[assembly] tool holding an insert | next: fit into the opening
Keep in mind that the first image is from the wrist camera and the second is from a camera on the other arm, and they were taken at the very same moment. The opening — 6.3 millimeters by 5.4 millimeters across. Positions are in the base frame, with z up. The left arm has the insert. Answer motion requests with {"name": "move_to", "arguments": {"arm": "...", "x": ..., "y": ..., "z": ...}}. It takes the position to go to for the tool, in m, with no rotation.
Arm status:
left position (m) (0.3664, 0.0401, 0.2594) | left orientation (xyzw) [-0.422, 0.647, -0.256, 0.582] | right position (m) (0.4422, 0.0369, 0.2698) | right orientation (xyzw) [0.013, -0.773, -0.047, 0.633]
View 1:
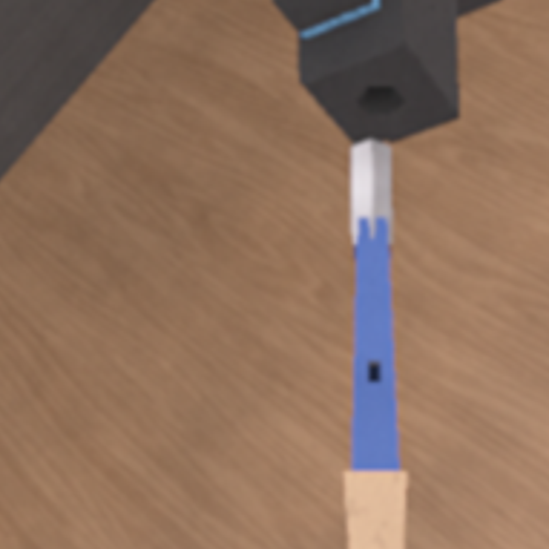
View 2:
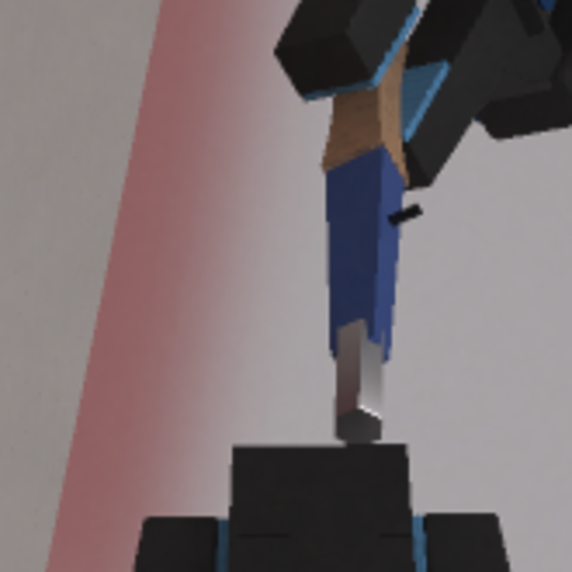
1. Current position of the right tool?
(0.4422, 0.0369, 0.2698)
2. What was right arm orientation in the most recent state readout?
[0.013, -0.773, -0.047, 0.633]
